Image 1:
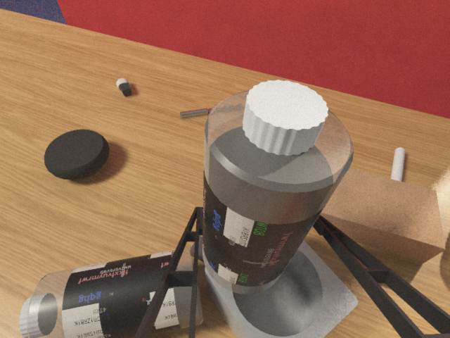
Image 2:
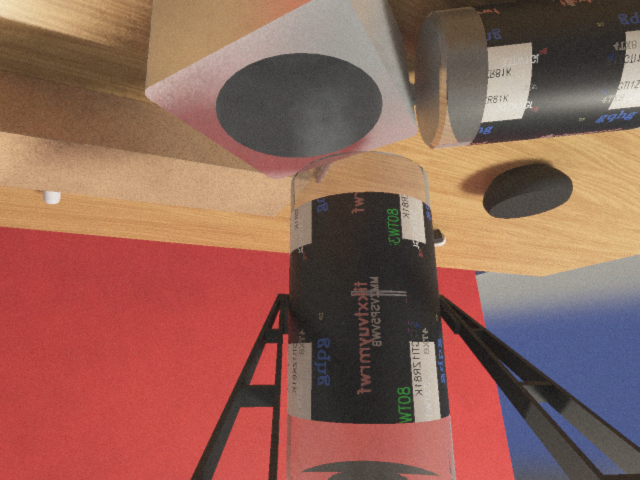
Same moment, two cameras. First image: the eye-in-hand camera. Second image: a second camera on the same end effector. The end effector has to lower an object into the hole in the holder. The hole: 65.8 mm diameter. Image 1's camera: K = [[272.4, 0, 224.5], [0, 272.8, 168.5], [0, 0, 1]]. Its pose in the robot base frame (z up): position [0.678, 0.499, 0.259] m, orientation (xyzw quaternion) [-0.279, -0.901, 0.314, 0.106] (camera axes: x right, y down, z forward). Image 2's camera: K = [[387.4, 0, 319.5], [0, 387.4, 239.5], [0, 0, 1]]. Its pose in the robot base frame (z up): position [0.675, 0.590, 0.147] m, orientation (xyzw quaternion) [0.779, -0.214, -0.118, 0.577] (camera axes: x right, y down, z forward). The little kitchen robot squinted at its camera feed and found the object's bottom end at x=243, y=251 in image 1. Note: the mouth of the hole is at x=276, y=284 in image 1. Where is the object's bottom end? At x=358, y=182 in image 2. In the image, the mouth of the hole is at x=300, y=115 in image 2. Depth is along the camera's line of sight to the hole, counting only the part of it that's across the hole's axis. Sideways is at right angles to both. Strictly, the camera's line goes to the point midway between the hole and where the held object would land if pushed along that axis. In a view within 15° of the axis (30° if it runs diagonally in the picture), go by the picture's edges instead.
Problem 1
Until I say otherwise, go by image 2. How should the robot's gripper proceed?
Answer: Swing the object's tail end 3 degrees to the right, pivoting on its leading end. Shift the object 22 mm to the left and 20 mm nearer to the camera. Then slide it straight in.
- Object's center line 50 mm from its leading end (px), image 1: x=254, y=214
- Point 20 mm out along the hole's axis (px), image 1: x=281, y=275
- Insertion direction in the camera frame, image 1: [-0.02, 0.63, 0.78]
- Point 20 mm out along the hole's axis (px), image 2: x=302, y=159
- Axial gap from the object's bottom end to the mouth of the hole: 22 mm
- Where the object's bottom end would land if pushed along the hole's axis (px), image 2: x=353, y=138
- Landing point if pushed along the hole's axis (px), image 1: x=241, y=262
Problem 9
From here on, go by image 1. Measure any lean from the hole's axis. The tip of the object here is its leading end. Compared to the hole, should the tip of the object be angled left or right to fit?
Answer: Right.
